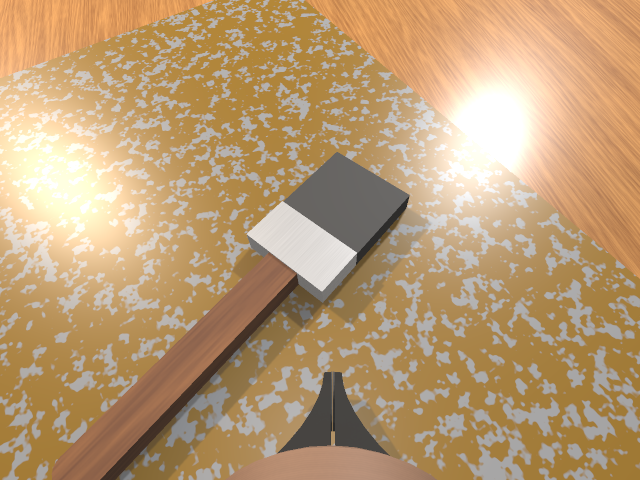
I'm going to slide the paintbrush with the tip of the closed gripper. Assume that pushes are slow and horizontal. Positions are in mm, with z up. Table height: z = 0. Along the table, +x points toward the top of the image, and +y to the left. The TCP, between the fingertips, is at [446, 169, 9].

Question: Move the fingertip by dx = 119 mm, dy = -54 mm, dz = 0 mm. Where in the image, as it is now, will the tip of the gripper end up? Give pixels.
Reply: [426, 156]

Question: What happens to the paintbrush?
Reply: It slides along with almost no turn.
